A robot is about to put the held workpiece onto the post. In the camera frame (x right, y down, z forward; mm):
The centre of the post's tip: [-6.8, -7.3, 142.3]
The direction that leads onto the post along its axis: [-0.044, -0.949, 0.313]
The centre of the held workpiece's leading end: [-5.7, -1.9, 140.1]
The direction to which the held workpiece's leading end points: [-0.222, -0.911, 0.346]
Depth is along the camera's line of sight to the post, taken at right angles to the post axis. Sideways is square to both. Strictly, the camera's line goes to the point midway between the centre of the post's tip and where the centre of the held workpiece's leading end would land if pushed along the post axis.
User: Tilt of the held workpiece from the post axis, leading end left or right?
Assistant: Left

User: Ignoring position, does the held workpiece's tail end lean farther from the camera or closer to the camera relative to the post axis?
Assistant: Closer

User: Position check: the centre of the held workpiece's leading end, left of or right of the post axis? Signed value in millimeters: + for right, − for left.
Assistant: 0.8
